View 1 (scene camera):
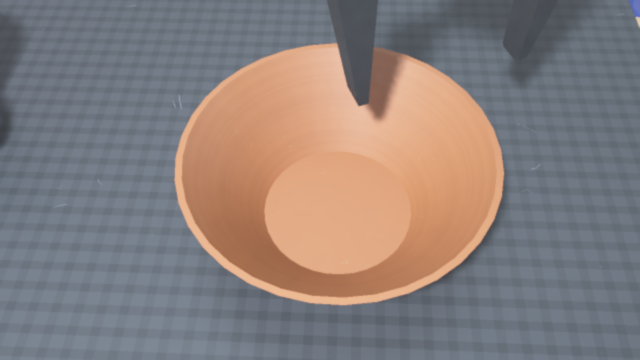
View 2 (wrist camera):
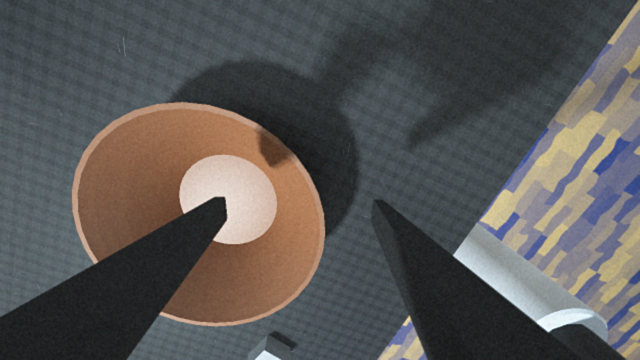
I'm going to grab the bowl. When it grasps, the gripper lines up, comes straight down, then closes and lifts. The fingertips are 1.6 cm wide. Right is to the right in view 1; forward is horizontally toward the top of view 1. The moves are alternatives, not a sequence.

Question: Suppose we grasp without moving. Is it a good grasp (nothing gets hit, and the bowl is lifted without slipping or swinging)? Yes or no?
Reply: No

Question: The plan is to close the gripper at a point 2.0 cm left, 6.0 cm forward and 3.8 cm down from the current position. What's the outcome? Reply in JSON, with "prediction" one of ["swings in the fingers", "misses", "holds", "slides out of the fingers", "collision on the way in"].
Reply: {"prediction": "collision on the way in"}

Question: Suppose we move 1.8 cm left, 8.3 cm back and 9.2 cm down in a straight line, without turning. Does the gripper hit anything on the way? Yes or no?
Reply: Yes
